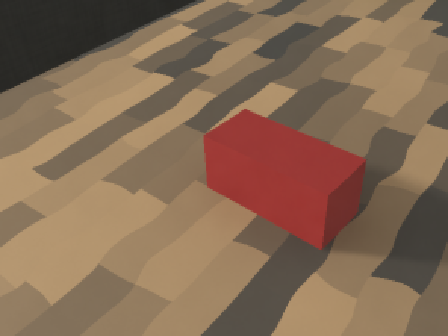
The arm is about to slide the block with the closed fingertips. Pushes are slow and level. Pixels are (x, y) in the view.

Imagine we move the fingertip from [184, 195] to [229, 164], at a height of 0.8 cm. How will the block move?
It slides, and turns clockwise by about 35° (seen from above).

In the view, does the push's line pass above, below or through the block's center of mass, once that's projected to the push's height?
Above it

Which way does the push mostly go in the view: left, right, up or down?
right
